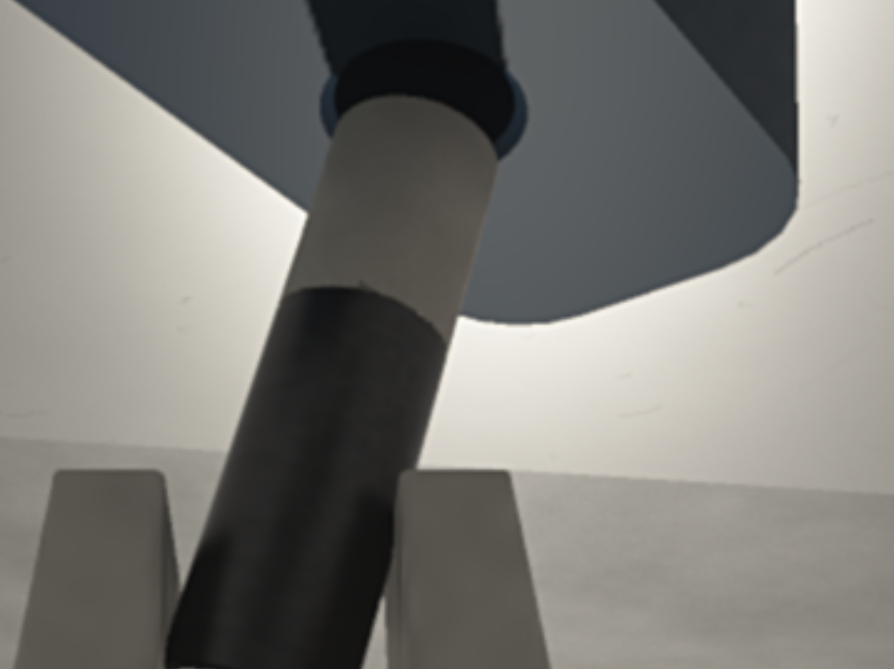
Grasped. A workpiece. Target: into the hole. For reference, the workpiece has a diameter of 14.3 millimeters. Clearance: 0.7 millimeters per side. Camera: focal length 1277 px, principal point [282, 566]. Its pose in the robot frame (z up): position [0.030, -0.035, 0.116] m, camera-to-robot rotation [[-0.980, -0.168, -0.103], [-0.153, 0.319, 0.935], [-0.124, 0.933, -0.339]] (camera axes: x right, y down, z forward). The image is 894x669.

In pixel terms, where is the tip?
[415, 154]
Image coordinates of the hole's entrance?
[422, 115]
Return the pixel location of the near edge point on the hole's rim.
[429, 49]
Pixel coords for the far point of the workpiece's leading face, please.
[410, 206]
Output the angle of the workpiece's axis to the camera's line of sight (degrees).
51 degrees
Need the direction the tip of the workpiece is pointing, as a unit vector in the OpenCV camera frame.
[0.27, -0.90, 0.34]
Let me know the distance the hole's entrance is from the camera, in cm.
11.7 cm
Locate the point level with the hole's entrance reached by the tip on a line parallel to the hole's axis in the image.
[420, 113]
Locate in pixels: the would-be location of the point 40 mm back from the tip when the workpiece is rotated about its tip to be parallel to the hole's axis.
[368, 597]
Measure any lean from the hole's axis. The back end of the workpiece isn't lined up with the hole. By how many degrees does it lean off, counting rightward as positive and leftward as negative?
-9°
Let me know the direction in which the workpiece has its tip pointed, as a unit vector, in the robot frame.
[-0.15, -0.01, -0.99]
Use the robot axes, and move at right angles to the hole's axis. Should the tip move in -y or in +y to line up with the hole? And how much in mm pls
0 mm
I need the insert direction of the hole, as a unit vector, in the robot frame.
[0.00, 0.00, -1.00]
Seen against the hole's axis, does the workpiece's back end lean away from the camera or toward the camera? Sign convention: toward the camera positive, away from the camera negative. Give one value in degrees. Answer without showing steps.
1
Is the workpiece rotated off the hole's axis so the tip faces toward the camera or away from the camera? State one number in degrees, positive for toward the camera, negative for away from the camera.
-1
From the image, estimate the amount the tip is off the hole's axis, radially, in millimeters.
0 mm
